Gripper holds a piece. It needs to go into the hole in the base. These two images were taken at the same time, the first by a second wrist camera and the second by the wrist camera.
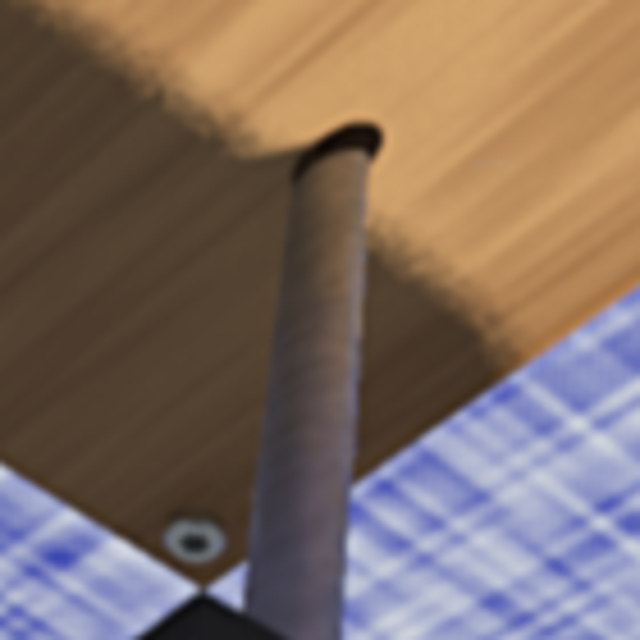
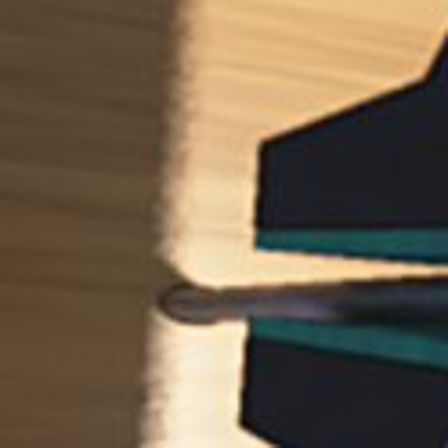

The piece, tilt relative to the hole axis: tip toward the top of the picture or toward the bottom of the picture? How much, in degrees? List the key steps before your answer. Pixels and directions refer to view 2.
Tip at [196, 305]
30 mm back along its center line: [335, 302]
If it were straight, that would be at [358, 318]
The difference has a component of 13.8 px toward the top of the picture
At about 14.22 px/mm, that's 13.8 / 14.22 = 1.0 mm
Its tail end leans asin(1.0 / 30) = 2° that way, so its tip points toward the bottom of the picture
Answer: Down, 2°
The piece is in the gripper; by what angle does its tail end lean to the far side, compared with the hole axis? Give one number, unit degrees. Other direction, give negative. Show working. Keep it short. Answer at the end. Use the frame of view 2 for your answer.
If it were straight, the piece would be seen about 23° from end-on
It's seen about 19° from end-on
Its tail end leans 23 - 19 = 4° to the near side, so its tip points to the far side
Answer: -4
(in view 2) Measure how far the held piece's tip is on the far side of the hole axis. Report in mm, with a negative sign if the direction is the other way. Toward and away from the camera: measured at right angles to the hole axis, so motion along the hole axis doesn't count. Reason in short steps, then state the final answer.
View 2: tip at [196, 305], hole at [197, 305]
View 1: tip at [329, 180], hole at [336, 158]
Let g be the gap along the axis, d the offset away from view 2's camera, and s the offset downward in view 2
s ≈ 0.0 mm
In view 2 it looks 0.0 mm out along the axis: 0.39 g + 0.92 d = 0.0
In view 1 it looks 1.4 mm out along the axis: 0.7 g - 0.52 d + 0.5 s = 1.4
Solving: g = 1.5 mm, d = -0.6 mm
Answer: -0.6
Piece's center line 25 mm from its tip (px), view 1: [295, 566]
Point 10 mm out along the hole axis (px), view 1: [337, 282]
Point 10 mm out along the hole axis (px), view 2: [240, 309]
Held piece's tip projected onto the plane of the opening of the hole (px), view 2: [190, 304]
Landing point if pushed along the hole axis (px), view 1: [329, 163]
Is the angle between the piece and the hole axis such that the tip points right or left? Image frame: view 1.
Right
